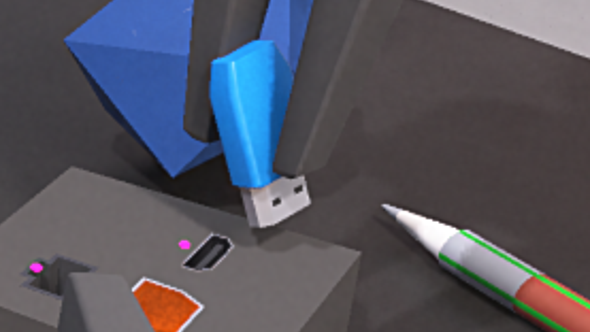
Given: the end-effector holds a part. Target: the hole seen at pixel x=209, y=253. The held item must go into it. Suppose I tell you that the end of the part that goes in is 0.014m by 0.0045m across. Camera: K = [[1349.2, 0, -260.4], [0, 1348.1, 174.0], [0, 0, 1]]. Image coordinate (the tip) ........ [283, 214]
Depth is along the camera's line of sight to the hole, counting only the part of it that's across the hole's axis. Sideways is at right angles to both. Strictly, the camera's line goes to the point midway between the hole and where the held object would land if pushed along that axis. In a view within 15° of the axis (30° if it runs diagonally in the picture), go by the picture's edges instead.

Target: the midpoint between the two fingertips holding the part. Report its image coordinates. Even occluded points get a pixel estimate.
[250, 153]
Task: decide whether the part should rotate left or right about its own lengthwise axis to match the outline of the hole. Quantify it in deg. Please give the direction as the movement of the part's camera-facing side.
20 degrees right
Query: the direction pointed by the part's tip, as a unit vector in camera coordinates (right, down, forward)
[0.32, 0.92, 0.24]
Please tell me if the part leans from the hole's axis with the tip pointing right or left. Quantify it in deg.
20 degrees right
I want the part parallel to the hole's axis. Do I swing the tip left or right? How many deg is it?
20 degrees left
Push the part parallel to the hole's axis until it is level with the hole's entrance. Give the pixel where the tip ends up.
[278, 247]
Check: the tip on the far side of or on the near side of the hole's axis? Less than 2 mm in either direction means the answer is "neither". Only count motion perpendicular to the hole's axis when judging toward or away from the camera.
far side
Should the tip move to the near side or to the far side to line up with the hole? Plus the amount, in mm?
6 mm to the near side
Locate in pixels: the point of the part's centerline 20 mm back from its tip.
[260, 121]
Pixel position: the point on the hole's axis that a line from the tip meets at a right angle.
[214, 219]
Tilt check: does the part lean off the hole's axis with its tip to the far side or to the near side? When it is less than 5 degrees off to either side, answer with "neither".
near side
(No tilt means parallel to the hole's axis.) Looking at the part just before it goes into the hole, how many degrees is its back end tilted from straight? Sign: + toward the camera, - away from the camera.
-7°
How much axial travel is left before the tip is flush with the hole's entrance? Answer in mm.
8 mm
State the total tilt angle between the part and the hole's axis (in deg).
21
